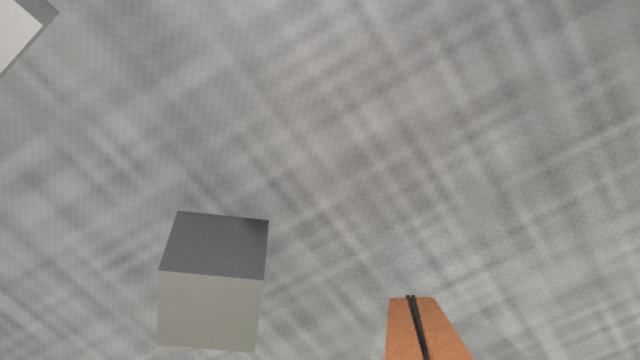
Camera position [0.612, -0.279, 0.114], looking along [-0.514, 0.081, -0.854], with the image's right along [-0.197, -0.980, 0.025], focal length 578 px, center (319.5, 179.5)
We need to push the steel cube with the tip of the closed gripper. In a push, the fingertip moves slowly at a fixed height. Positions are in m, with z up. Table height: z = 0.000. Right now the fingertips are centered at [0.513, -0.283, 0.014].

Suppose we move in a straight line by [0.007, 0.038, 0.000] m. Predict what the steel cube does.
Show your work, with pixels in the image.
The push goes from [409, 308] to [245, 313].
In the image, it goes mostly left.
The center of mass is at [215, 280]. Projected to the push's height, it's at [213, 290].
The push's line passes below the center of mass.
Pushing left, below the center of mass, turns it clockwise.
Answer: It slides, and turns clockwise by about 10° (seen from above).
